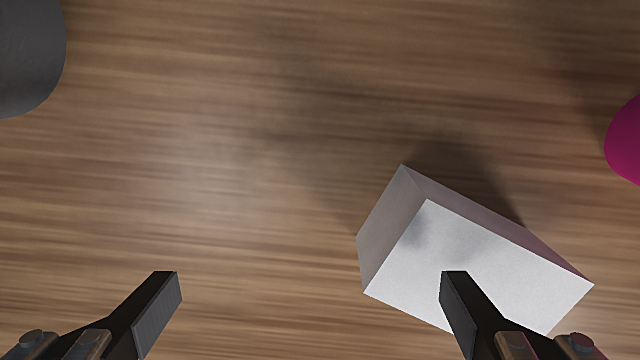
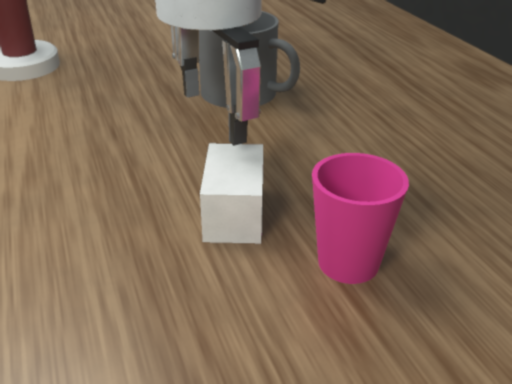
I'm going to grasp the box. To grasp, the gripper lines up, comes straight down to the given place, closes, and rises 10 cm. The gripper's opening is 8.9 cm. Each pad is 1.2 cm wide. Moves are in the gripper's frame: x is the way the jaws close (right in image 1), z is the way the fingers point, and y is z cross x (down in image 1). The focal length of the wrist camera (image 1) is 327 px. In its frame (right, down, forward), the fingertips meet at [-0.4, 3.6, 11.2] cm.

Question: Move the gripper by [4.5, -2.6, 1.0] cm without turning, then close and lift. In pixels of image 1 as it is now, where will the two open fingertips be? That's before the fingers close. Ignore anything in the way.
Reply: [308, 203] and [574, 200]

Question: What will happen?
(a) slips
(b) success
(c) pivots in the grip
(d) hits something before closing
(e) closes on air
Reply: e

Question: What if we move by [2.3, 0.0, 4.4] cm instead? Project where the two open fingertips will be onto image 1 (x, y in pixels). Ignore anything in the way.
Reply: [268, 226] and [459, 225]

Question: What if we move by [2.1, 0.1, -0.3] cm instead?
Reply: [237, 293] and [506, 293]

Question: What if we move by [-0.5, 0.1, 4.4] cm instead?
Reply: [211, 230] and [399, 229]

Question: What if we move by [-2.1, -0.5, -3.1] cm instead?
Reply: [42, 344] and [392, 347]

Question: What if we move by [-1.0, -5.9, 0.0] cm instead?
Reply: [115, 115] and [424, 108]

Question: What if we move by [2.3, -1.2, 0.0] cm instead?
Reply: [242, 254] and [516, 253]
